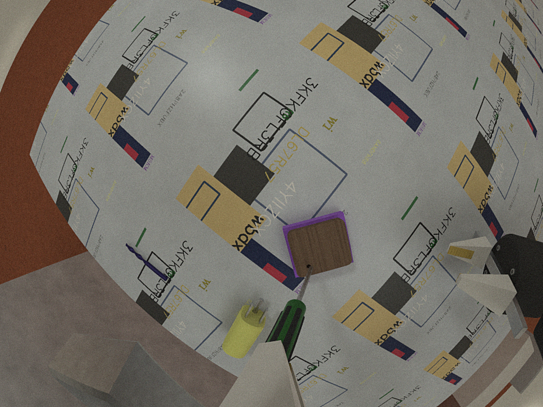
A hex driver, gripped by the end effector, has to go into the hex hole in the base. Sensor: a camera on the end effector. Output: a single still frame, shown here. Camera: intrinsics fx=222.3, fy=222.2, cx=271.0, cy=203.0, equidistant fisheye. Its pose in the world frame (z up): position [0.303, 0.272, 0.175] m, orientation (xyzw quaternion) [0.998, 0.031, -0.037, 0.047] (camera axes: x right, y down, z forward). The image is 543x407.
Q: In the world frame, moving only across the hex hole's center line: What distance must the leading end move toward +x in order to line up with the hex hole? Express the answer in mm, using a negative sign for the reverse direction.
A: -2.1
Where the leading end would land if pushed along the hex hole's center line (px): (311, 267)
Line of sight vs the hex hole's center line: 22 deg
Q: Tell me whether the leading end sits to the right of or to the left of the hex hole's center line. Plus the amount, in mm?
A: Right, 1.9 mm
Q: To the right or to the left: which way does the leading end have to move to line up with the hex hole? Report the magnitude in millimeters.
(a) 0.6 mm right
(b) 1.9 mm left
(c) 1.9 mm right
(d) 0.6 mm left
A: b
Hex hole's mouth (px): (308, 266)
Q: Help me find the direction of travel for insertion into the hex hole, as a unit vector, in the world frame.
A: [0.00, 0.00, -1.00]
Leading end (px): (311, 267)
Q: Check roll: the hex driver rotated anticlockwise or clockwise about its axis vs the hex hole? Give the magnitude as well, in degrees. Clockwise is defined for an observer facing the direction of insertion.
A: Hard to tell from this view: somewhere between 11 deg clockwise and 53 deg anticlockwise. I'd look again from closer, or from another side.
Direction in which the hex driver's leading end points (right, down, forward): [0.31, -0.12, 0.94]
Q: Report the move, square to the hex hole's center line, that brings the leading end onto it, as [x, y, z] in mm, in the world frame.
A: [-2.1, 0.4, 0.0]
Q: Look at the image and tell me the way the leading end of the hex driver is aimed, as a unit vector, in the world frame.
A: [0.23, 0.05, -0.97]
